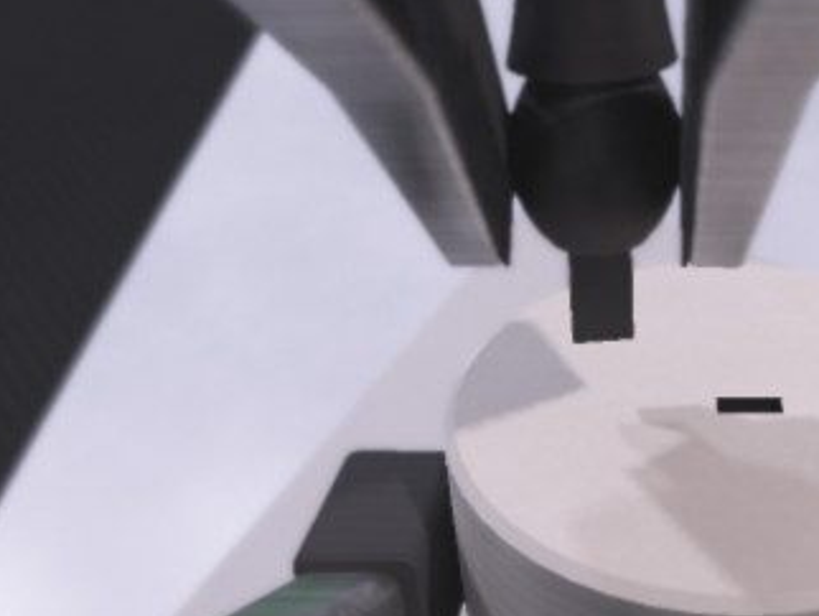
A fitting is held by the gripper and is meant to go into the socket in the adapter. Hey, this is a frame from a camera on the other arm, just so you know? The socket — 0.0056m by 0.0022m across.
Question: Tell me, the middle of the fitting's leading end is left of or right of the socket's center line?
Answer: left

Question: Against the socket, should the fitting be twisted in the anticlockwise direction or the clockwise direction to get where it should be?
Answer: clockwise

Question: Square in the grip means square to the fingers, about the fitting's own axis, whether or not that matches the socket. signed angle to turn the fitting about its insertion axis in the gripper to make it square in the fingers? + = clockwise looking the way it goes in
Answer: +8°

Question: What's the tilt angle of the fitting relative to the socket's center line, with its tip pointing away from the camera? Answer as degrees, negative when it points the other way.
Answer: 1

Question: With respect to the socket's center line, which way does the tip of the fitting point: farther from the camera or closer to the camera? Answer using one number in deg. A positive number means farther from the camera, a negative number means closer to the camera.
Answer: 1

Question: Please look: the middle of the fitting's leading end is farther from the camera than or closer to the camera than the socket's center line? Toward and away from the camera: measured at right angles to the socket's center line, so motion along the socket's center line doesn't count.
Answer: farther

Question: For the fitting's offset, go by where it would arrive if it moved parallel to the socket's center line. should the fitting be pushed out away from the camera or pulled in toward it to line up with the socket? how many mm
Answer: pulled in toward the camera, 1.2 mm
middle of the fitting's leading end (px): (602, 336)
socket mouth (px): (749, 405)
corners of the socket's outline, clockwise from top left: (716, 397), (780, 398), (782, 413), (717, 412)
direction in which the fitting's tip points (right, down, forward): [0.01, 0.84, 0.55]

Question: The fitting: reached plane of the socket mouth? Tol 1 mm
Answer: no
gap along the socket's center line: 6.2 mm
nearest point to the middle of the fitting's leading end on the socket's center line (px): (752, 345)
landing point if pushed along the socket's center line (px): (604, 395)
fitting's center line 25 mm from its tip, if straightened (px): (593, 47)
